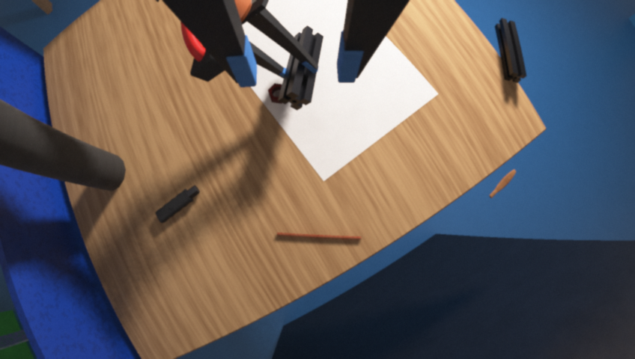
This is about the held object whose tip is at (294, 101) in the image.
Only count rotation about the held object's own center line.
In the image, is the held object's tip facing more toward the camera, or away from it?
toward
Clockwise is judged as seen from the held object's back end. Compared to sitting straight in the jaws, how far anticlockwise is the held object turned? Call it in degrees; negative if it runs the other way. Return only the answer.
-10
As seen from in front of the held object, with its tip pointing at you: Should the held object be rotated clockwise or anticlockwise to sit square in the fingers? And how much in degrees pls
clockwise, 10 degrees
